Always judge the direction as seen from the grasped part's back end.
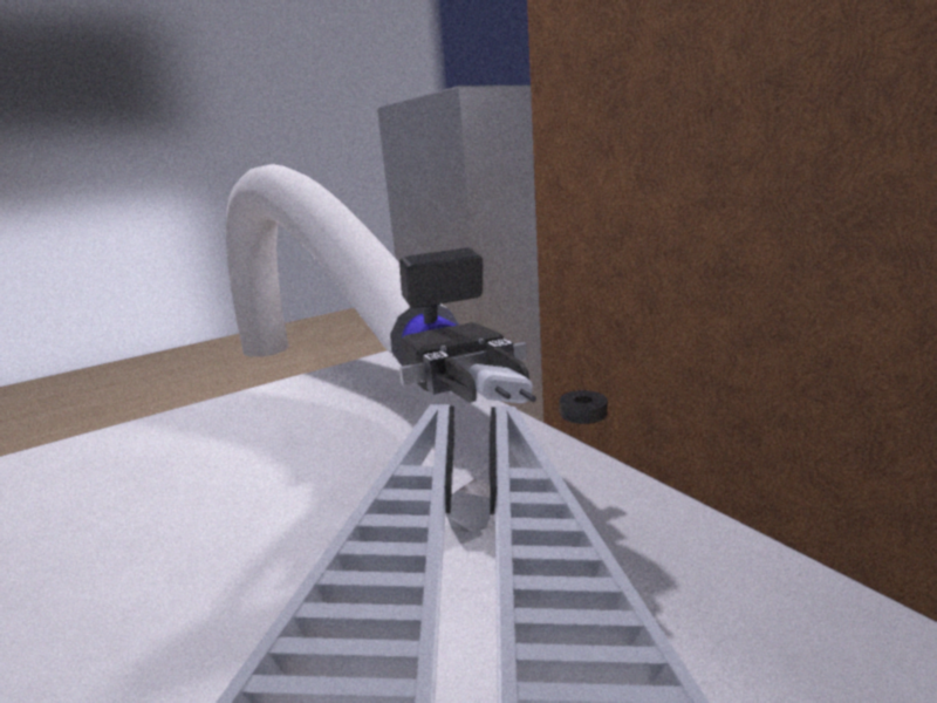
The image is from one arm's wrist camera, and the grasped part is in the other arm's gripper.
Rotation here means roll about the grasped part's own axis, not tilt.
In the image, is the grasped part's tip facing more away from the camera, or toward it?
Toward
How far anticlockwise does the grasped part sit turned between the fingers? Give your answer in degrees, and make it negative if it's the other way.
18
